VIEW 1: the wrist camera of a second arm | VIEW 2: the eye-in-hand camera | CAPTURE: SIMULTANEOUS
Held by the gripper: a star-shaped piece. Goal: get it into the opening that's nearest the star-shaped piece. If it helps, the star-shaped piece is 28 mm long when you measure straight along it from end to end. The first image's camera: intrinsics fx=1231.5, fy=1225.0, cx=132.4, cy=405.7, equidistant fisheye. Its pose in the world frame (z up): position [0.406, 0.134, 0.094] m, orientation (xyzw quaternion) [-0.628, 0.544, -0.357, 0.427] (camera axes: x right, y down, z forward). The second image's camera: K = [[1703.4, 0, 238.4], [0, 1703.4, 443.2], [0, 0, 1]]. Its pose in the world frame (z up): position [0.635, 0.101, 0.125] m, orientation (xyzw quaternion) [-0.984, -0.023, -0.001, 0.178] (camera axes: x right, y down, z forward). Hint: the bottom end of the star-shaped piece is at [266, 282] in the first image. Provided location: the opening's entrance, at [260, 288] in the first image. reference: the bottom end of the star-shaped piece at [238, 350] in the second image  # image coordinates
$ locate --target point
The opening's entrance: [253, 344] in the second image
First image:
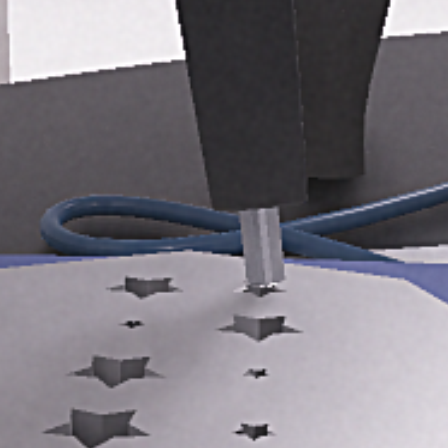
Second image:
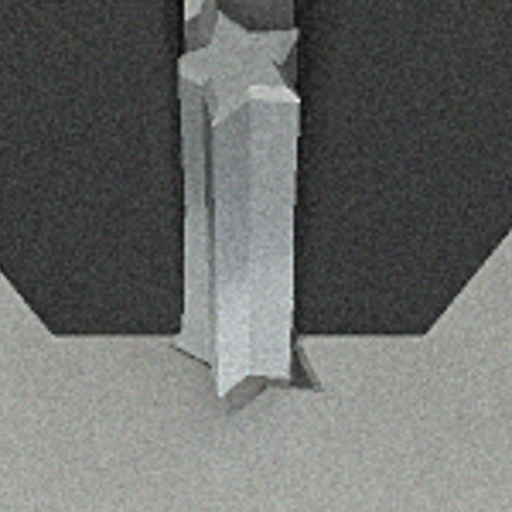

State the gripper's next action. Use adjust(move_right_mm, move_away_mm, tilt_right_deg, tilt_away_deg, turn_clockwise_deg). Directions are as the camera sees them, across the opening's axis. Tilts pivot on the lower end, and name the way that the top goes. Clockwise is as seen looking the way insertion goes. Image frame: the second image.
adjust(0.9, 1.2, 1, -7, 0)
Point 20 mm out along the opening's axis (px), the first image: [261, 188]
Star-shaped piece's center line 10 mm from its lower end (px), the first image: [261, 232]
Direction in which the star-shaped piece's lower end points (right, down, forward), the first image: [0.13, 0.92, 0.38]
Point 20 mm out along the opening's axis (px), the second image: [259, 193]
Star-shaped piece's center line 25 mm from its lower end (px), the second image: [237, 99]
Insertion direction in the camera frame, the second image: [-0.01, 0.35, 0.94]
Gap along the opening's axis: 1.7 mm
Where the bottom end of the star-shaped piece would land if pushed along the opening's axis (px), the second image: [237, 360]
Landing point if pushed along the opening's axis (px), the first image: [266, 290]
